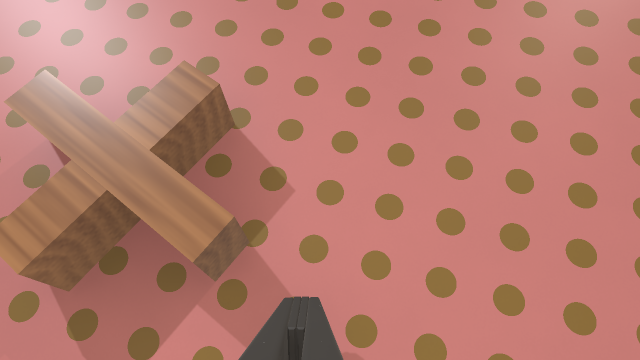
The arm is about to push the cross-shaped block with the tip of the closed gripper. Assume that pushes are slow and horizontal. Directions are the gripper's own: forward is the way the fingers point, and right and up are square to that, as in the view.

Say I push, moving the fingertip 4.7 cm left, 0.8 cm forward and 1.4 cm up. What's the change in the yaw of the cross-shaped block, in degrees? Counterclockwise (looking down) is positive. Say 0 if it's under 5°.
-11

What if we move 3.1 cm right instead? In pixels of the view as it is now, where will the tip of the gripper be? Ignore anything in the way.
(394, 314)

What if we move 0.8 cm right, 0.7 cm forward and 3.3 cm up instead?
(325, 215)
